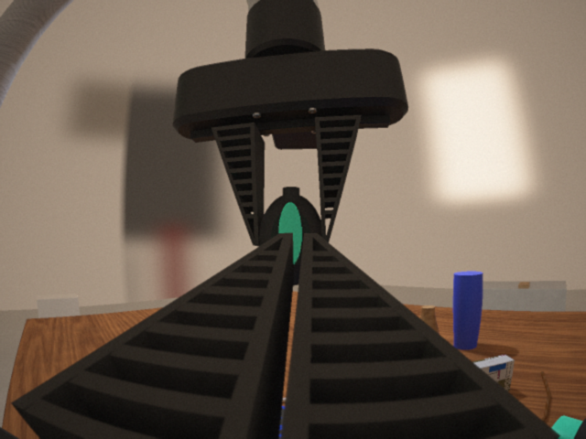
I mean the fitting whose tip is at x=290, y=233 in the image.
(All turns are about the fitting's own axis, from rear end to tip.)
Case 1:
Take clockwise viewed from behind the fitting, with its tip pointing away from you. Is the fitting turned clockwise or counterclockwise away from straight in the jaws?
counterclockwise

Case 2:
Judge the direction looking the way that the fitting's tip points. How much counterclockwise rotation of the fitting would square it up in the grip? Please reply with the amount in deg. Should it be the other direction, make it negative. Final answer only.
-2.2

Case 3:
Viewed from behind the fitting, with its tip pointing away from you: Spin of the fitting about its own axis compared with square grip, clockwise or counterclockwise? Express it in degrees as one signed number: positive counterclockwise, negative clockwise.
2.2

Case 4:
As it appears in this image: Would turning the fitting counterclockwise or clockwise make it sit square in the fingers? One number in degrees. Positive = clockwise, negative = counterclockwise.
-2.2
